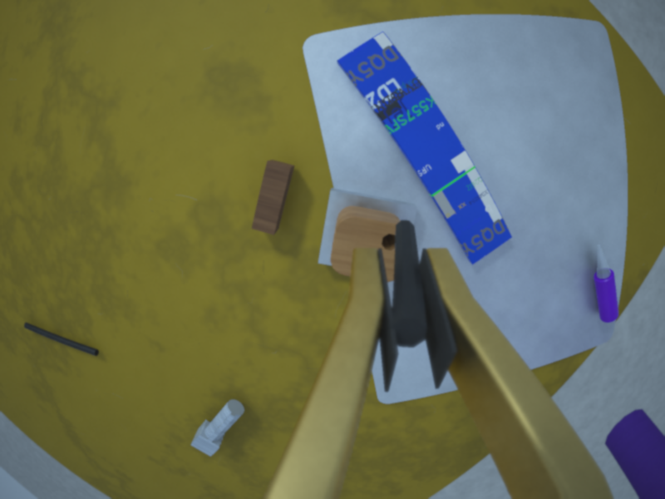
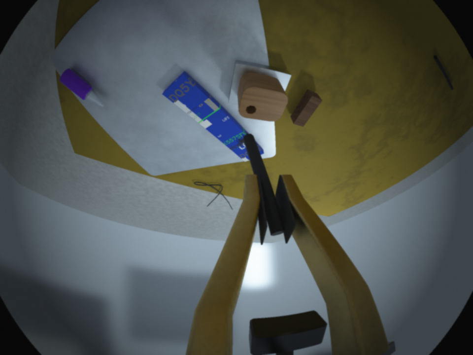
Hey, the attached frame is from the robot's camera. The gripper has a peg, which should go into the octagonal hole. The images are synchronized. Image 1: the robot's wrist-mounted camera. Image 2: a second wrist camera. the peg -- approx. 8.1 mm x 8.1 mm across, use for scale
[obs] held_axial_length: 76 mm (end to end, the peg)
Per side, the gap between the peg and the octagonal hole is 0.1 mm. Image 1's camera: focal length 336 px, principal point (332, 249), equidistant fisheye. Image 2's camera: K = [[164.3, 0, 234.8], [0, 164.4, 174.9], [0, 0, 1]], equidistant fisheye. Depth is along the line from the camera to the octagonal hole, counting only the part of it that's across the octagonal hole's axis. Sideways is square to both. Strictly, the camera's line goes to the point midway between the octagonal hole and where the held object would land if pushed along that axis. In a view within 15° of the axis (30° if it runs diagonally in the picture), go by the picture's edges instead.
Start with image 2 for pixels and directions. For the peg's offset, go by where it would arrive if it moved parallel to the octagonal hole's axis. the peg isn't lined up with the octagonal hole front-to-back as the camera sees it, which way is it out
back, away from the camera
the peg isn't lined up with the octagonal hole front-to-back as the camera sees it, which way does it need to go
forward, toward the camera
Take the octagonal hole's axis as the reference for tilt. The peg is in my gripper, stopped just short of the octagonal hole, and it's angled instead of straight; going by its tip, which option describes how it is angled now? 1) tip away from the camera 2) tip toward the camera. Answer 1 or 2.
1
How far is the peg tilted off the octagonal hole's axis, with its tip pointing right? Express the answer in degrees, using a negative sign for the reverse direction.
-9
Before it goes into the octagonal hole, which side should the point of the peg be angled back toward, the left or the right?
It should be angled back toward the right.
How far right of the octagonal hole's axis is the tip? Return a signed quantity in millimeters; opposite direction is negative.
-5
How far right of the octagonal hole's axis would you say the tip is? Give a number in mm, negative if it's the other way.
-5
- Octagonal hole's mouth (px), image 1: (390, 242)
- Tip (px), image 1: (404, 229)
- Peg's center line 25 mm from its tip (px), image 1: (405, 250)
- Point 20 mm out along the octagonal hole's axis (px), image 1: (395, 255)
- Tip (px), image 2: (248, 137)
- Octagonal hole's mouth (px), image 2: (251, 109)
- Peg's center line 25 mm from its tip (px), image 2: (256, 161)
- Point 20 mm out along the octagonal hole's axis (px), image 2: (253, 125)
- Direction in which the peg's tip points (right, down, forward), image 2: [-0.17, -0.80, 0.58]
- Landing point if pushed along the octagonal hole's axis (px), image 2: (246, 121)
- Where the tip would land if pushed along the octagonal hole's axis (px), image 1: (397, 218)
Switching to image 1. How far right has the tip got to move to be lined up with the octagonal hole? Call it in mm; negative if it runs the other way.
-9
